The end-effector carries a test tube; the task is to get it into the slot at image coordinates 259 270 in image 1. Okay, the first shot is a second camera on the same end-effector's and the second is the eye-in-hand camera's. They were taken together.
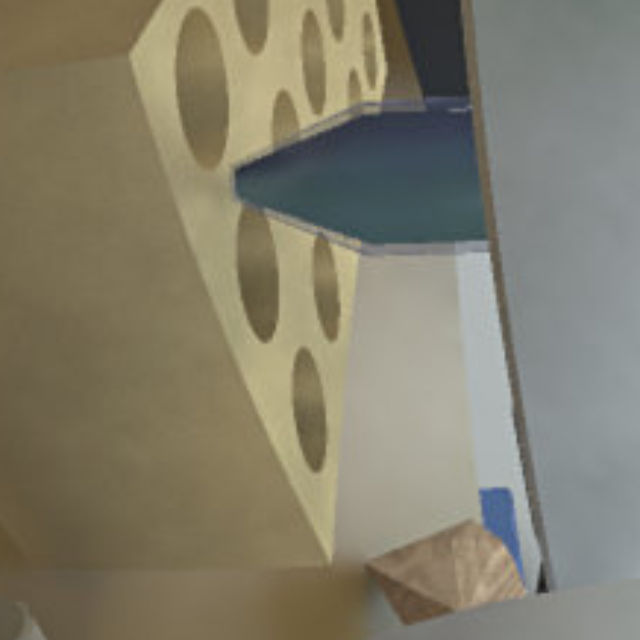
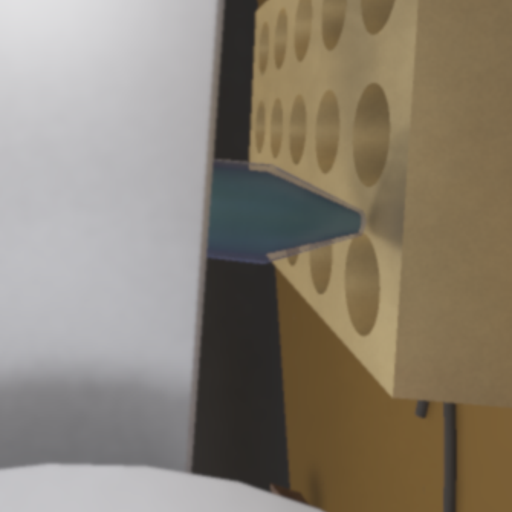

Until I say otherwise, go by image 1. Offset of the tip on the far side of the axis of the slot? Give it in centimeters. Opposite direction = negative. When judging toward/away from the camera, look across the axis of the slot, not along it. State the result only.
-1.4

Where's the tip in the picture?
(234,183)

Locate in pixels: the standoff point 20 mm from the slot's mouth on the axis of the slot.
(377,260)

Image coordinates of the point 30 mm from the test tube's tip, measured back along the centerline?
(431,176)

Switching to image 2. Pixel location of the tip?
(361,223)

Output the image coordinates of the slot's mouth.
(369,135)

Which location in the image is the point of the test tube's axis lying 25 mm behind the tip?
(244,211)

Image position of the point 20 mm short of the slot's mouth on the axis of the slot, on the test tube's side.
(276,132)

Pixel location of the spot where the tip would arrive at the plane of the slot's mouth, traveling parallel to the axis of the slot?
(369,223)

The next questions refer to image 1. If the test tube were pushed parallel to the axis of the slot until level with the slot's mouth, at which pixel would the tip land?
(223,184)

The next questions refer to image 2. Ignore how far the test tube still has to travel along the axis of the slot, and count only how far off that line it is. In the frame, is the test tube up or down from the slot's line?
It's down from the line in the frame.

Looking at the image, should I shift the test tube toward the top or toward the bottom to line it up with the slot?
Shift it toward the top of the image.
